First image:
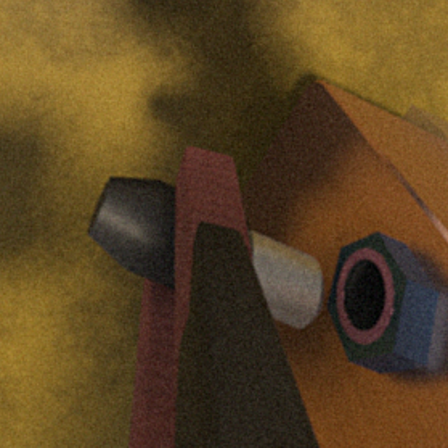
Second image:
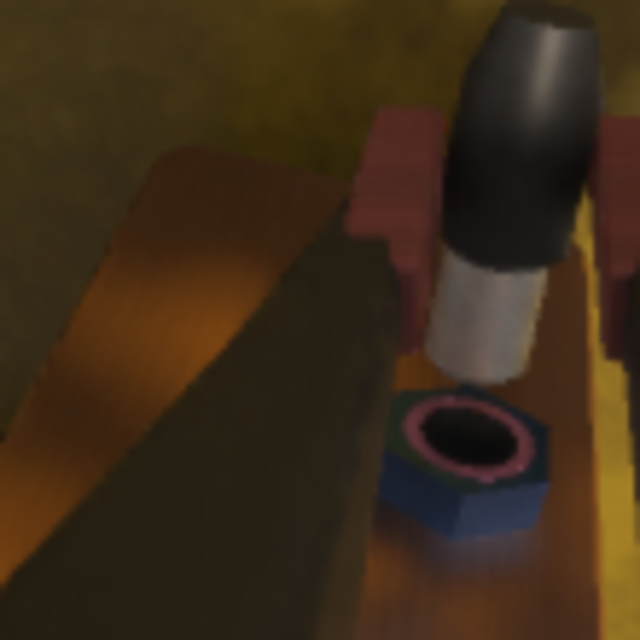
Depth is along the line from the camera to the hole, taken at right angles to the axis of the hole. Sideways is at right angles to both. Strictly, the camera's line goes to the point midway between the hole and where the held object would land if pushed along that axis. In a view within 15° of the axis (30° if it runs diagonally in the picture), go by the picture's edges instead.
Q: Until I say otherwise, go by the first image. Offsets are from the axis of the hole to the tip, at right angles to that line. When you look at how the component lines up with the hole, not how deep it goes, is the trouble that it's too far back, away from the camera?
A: No
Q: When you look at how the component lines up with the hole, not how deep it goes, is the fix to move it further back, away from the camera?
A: Yes
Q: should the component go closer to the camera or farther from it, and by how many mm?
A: farther from the camera, 0.8 mm
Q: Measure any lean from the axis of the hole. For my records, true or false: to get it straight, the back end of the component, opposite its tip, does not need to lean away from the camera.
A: True
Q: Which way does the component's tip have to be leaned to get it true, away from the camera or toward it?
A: Away
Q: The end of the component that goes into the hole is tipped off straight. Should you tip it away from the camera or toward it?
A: away
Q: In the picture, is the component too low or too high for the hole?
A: It's too low in the picture.
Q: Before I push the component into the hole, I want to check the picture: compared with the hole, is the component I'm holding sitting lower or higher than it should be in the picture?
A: lower
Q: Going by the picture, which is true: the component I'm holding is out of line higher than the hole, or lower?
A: lower
